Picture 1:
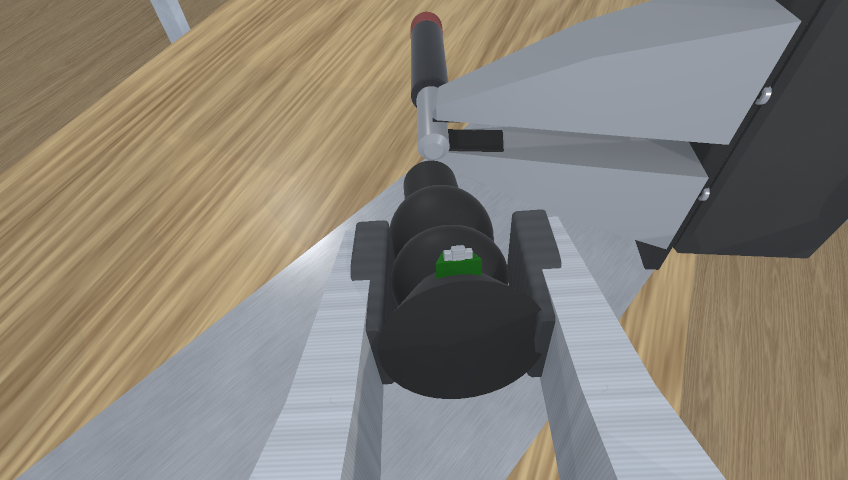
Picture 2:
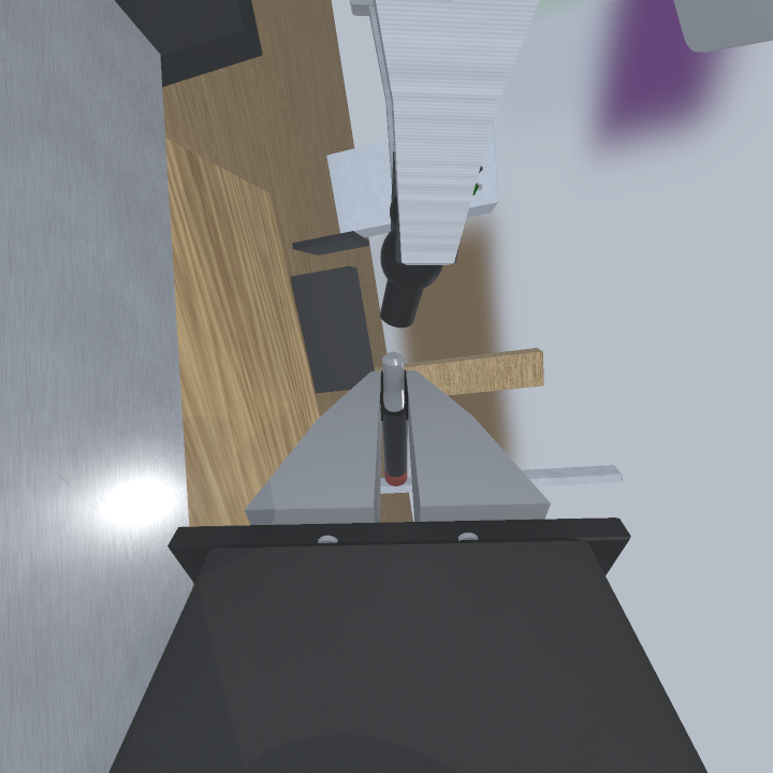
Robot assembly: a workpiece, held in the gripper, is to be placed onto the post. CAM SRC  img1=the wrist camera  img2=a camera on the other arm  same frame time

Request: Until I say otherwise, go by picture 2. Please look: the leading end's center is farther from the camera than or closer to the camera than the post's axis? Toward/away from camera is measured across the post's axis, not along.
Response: Farther
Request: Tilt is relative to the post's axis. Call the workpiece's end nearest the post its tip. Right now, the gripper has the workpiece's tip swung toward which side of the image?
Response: Left
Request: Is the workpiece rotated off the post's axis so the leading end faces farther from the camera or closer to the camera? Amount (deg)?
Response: 4° farther
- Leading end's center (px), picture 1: x=429, y=184
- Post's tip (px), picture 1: x=433, y=151
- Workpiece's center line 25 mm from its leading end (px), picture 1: x=440, y=235
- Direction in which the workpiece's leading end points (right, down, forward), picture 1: [-0.07, -0.57, 0.82]
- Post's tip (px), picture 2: x=393, y=355
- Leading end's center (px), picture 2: x=396, y=317
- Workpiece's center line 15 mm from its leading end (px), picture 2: x=405, y=285
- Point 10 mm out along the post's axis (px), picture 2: x=392, y=336
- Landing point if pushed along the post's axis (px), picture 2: x=397, y=353
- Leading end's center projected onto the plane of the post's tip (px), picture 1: x=428, y=146
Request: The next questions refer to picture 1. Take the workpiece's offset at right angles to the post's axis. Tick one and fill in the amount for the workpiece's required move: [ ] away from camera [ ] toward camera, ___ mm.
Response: Away from camera, 2 mm
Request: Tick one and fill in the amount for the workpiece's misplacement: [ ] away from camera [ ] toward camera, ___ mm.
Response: Toward camera, 2 mm
